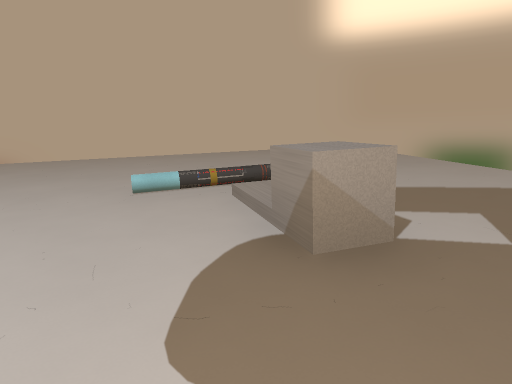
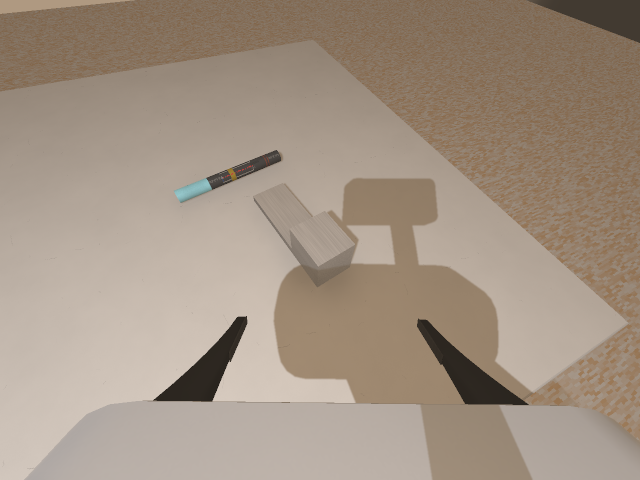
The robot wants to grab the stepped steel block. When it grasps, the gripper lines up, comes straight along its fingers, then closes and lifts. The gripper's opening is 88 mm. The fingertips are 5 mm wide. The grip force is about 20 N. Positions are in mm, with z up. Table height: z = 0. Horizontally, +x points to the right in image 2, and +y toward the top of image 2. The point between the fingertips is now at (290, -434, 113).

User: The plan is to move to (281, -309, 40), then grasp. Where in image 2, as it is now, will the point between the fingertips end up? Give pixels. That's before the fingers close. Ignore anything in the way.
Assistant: (315, 219)

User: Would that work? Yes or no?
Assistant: No

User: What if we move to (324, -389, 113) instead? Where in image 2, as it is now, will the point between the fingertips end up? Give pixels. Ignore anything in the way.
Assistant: (385, 248)

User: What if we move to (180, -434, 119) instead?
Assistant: (109, 315)
